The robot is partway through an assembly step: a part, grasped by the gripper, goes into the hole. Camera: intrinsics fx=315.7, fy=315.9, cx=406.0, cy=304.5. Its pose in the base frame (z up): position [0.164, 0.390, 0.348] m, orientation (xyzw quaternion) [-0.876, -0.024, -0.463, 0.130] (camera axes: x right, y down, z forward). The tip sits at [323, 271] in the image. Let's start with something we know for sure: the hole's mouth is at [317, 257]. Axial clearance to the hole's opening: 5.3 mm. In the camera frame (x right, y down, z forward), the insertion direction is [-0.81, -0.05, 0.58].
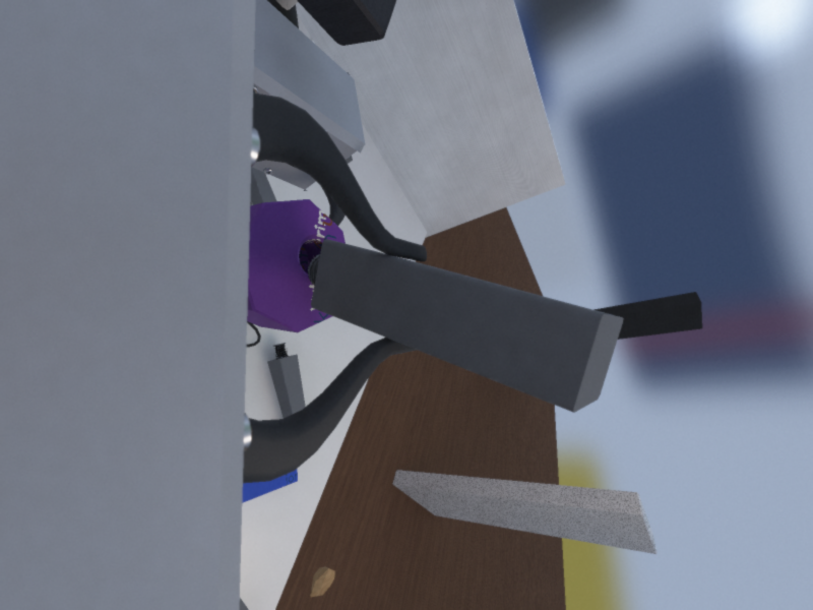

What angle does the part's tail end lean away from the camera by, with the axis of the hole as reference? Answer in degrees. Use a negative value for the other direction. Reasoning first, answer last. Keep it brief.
Tip at [323, 271]
50 mm back along its center line: [400, 296]
If it were straight, that would be at [418, 268]
The difference has a component of 15.7 px toward the camera
At about 1.72 px/mm, that's 15.7 / 1.72 = 9.1 mm
Its tail end leans asin(9.1 / 50) = 10° that way, so its tip points away from the camera
Final answer: -10
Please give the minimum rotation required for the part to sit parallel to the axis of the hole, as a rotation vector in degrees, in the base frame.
[-13, 7, 2]
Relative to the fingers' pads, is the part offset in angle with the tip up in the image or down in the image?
up
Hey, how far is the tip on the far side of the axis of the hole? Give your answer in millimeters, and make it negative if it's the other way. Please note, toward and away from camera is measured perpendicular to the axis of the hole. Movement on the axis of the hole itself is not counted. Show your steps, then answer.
Tip at [323, 271], hole at [317, 257]
Gap along the axis ≈ 5.3 mm
Pushed straight in, it lands at [316, 271]
Its miss has a component of 2.6 px toward the camera
Scale that way ≈ 1.81 px/mm
Offset = 2.6 / 1.81 = 1.4 mm
Final answer: -1.4
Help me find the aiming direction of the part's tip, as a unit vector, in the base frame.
[0.12, 0.46, -0.88]
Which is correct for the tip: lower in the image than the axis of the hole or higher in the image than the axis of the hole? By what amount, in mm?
lower, 6.0 mm
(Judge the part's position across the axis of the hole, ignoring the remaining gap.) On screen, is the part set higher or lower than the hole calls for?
lower
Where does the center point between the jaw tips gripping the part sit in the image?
[421, 297]
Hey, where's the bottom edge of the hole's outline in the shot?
[319, 276]
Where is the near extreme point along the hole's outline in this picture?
[301, 258]
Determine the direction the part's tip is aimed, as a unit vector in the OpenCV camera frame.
[-0.69, -0.24, 0.69]
